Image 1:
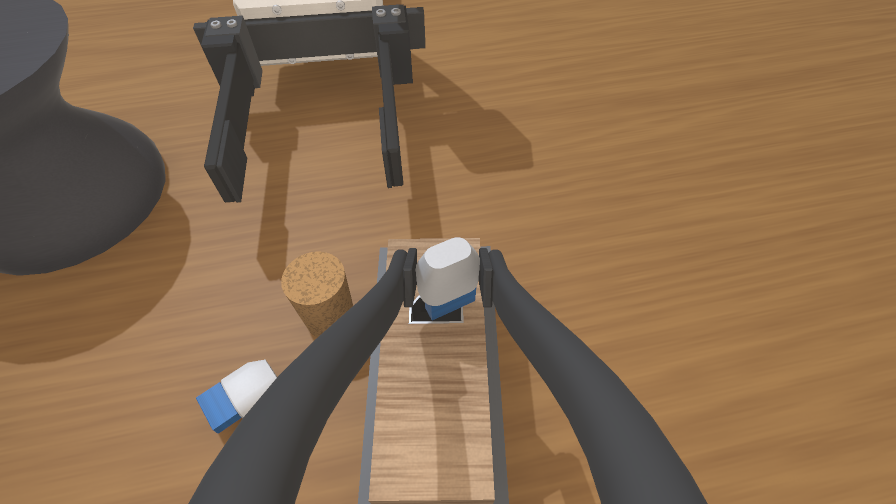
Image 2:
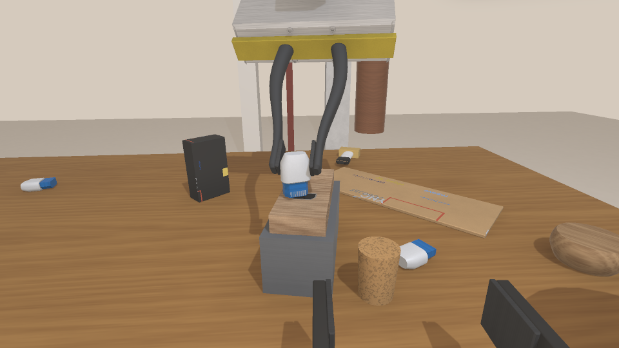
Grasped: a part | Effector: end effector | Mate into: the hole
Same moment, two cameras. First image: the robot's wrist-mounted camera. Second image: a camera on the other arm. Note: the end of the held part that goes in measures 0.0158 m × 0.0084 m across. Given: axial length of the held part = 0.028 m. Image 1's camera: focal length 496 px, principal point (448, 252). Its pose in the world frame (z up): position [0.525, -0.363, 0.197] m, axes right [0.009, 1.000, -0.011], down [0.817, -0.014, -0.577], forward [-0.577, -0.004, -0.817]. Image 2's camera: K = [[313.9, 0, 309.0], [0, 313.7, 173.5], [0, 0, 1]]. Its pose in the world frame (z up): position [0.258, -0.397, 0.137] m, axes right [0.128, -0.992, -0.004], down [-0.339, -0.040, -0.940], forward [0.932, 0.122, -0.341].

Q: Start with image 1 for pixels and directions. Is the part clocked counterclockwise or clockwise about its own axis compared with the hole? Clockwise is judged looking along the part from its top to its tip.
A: counterclockwise
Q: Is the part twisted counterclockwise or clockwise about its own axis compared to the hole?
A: counterclockwise
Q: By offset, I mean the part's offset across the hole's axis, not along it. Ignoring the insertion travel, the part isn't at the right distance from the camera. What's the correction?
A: Bring it closer to the camera.
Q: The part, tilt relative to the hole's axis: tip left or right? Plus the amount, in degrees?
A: 1° left
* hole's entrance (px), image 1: (436, 309)
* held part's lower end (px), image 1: (448, 300)
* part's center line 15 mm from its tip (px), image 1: (448, 276)
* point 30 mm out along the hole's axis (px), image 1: (432, 257)
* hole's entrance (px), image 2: (302, 196)
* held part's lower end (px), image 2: (296, 194)
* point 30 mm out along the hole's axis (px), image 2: (302, 152)
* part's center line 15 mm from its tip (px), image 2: (295, 172)
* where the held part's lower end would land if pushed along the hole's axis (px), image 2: (296, 197)
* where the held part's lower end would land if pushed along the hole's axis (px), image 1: (448, 303)
